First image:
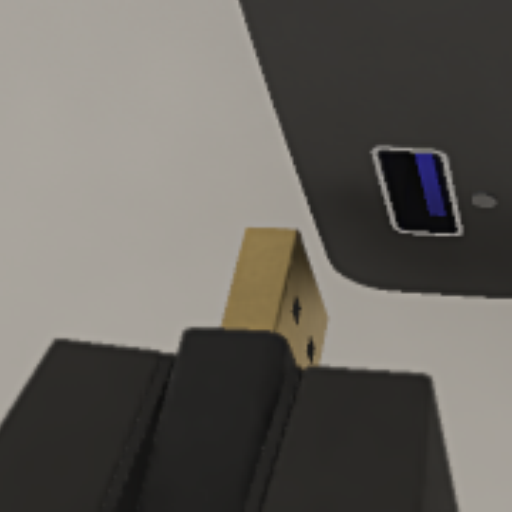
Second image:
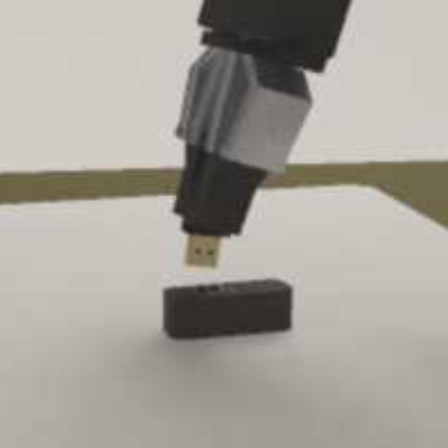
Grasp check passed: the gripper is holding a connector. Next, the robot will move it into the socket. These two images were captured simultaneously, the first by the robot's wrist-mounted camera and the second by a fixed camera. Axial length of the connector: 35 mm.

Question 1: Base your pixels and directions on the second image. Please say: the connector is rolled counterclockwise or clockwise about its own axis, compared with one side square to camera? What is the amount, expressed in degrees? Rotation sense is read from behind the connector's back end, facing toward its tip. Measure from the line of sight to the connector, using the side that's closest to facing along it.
Hard to tell from this view: probably between 5° counterclockwise and 38° counterclockwise. A closer look or another angle would help.

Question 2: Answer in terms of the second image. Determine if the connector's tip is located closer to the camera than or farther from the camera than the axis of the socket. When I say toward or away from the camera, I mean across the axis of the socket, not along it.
Farther

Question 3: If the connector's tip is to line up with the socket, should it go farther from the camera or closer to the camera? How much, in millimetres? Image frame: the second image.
Closer, 9.1 mm

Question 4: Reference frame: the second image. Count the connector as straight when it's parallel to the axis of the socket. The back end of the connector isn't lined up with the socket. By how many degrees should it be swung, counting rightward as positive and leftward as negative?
-10°

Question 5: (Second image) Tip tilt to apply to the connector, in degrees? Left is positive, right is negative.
-10°

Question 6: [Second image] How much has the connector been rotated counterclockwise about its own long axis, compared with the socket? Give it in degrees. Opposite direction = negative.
2
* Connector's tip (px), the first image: [288, 273]
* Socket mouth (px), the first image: [418, 193]
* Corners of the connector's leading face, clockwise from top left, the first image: [245, 224], [299, 226], [329, 318], [278, 315]
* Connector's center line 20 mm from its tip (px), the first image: [243, 483]
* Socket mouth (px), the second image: [213, 289]
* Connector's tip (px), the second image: [199, 265]
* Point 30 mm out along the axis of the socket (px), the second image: [213, 209]
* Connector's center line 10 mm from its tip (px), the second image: [204, 239]
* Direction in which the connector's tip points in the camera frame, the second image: [-0.13, 0.93, 0.35]
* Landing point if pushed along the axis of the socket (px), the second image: [199, 284]
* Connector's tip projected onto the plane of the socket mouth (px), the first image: [303, 198]
